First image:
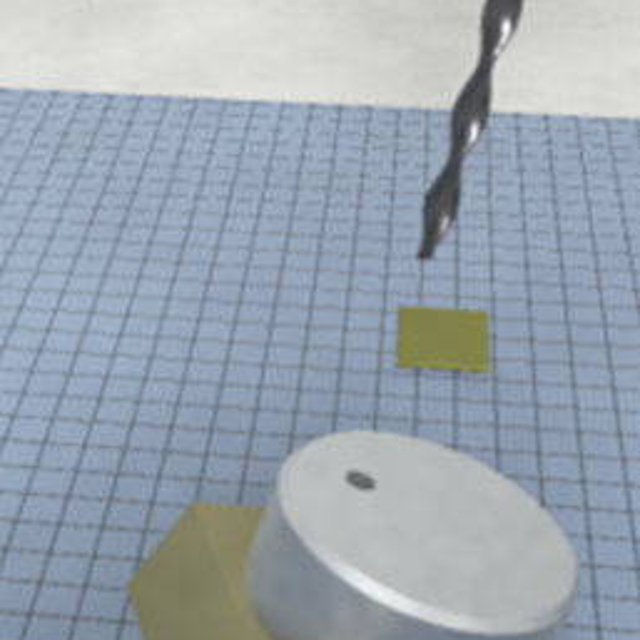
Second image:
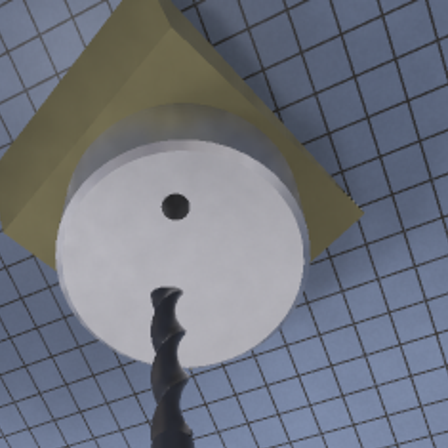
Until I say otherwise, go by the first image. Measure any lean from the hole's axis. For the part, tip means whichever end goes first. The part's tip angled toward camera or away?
toward

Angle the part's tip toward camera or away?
away

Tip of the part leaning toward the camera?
Yes

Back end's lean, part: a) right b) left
b

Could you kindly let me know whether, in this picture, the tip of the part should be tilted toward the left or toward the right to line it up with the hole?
The tip should be tilted toward the left.

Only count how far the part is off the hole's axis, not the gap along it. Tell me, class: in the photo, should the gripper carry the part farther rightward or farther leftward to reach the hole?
It should carry it farther rightward.
